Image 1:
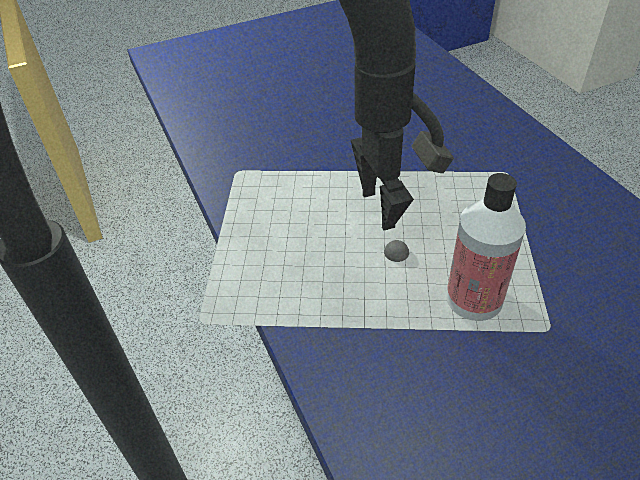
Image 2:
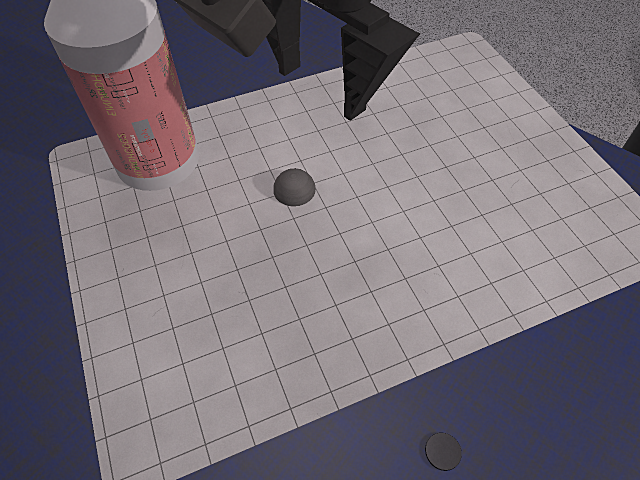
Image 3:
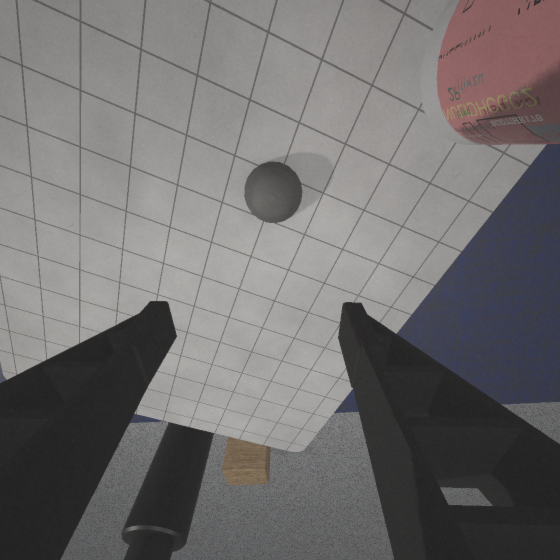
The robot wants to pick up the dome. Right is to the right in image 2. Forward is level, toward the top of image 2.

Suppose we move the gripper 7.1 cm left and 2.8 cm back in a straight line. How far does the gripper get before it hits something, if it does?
About 6.1 cm
